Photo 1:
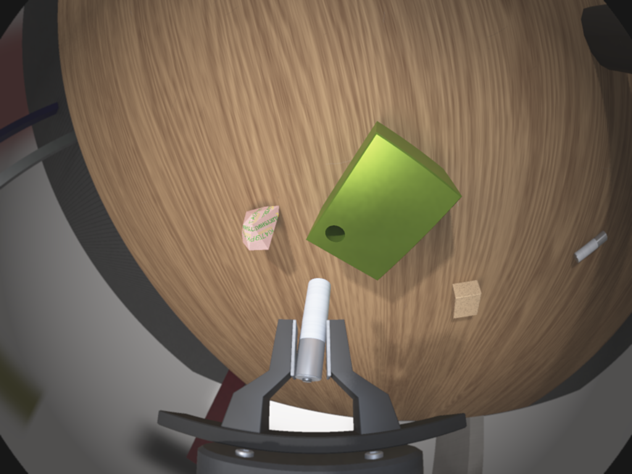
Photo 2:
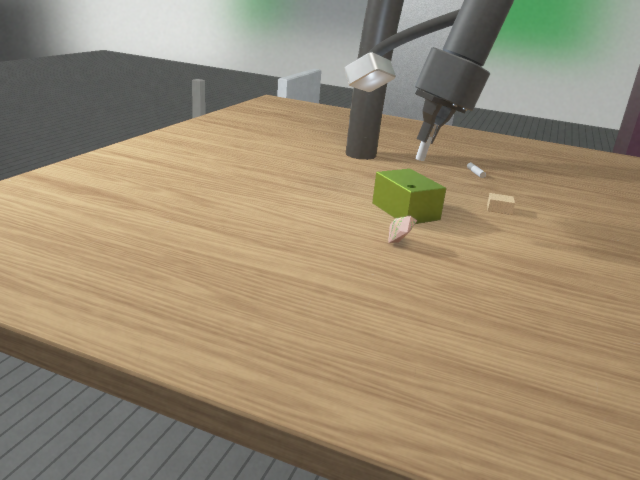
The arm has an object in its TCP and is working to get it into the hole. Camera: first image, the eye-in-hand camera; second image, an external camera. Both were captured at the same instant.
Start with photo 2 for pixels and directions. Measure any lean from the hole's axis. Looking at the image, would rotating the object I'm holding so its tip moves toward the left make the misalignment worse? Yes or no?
Yes
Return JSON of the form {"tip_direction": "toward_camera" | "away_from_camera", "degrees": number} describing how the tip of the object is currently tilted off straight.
{"tip_direction": "toward_camera", "degrees": 5}
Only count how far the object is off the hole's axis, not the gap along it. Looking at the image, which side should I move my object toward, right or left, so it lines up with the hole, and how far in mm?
Left, 4.5 mm
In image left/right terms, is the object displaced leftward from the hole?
No
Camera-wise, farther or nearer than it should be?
Nearer
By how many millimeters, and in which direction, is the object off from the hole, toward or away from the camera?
2.3 mm toward the camera
